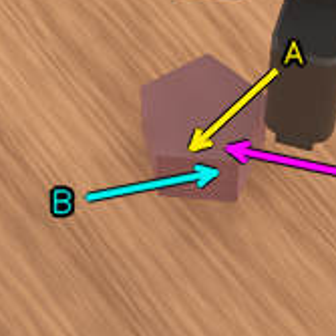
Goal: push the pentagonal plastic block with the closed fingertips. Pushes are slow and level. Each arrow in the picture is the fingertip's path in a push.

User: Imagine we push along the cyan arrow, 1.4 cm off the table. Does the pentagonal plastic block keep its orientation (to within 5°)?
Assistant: No
